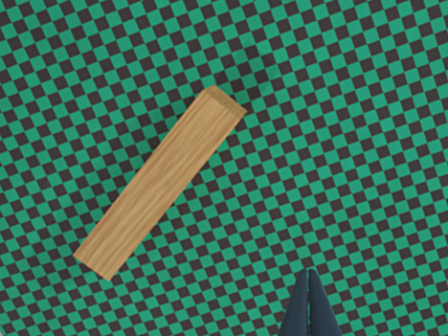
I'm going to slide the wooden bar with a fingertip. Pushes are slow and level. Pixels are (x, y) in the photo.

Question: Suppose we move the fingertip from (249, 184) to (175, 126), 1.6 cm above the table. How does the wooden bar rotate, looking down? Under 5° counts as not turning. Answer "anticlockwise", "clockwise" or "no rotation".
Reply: anticlockwise
